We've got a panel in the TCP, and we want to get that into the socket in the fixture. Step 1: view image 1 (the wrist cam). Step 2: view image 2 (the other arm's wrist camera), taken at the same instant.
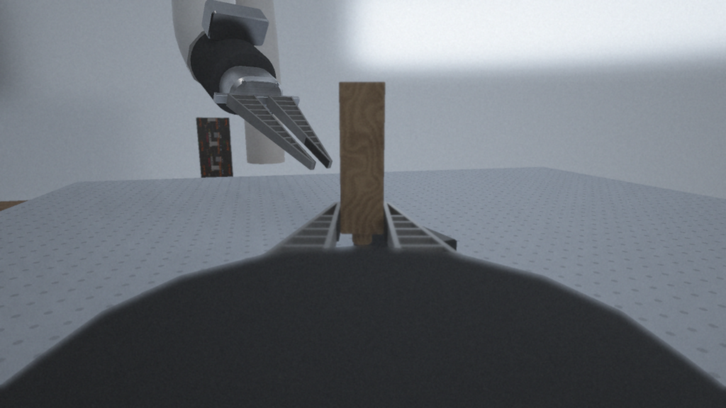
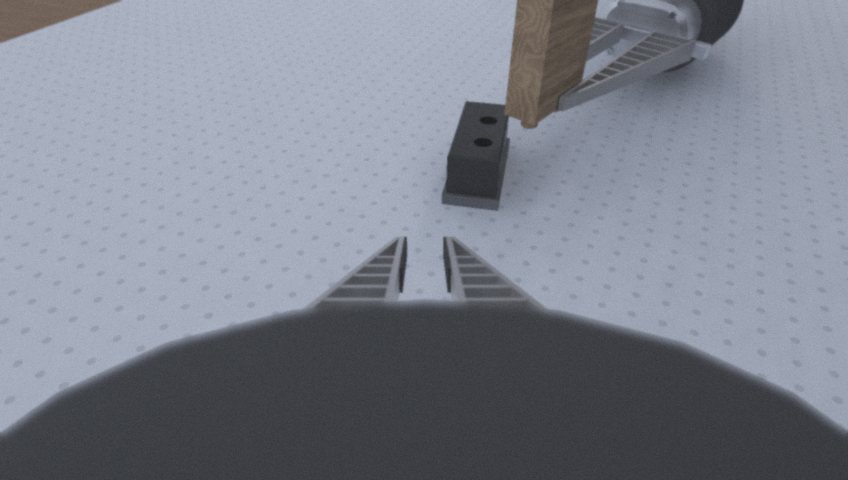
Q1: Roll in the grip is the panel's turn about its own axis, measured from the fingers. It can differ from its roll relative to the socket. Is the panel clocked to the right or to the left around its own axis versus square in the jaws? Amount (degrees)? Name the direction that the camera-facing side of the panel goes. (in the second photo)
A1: 0.0 deg

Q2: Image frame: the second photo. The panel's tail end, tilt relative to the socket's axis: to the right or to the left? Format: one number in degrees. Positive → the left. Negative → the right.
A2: -0.4

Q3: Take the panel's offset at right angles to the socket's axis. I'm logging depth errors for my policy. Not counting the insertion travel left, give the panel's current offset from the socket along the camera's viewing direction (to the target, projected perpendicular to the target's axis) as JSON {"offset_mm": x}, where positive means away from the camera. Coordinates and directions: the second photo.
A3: {"offset_mm": 14}

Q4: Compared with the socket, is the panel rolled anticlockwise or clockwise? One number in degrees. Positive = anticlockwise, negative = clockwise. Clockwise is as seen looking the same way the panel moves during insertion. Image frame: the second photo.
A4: -28.2

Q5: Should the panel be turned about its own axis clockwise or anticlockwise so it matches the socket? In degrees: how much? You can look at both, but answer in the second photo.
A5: 28.2 deg anticlockwise
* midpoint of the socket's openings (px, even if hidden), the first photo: (393, 226)
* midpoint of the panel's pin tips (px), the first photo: (362, 234)
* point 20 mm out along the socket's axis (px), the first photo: (394, 190)
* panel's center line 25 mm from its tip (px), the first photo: (362, 183)
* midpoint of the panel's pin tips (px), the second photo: (540, 117)
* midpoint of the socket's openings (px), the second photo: (485, 131)
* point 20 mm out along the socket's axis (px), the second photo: (488, 95)
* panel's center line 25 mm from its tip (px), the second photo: (548, 72)
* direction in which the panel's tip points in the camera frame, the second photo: [-0.01, 0.77, 0.64]
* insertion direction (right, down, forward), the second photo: [0.00, 0.77, 0.64]
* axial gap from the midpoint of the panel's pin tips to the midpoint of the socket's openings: 3 mm
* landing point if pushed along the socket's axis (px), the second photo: (540, 122)
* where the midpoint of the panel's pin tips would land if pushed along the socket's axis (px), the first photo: (362, 241)
